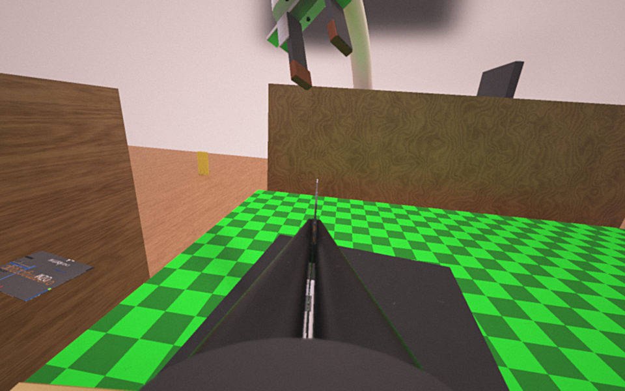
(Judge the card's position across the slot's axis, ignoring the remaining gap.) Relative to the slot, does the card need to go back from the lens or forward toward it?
Forward toward the lens, 18.5 mm.
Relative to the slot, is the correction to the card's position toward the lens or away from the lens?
Toward the lens
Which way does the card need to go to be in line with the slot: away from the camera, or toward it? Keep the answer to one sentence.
It needs to go toward the camera.
